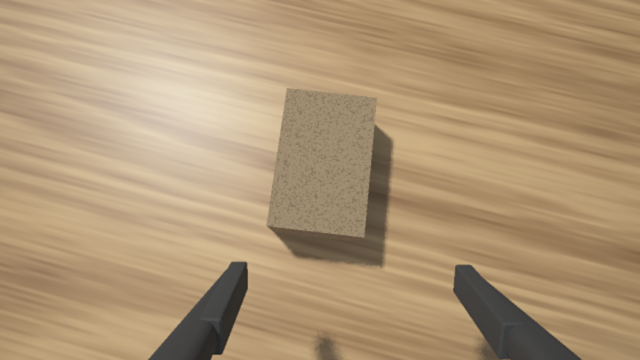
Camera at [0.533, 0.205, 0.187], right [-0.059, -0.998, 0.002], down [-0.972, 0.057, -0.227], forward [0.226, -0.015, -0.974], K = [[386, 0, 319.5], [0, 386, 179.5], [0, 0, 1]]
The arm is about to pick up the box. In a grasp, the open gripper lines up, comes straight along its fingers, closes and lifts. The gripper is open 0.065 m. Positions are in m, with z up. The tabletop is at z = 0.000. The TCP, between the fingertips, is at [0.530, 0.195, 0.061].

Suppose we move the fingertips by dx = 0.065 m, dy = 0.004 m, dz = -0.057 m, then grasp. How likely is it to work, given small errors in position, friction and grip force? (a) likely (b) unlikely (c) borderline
a

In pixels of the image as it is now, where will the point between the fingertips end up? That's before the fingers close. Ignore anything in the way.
[323, 141]

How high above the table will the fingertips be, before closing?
0.004 m
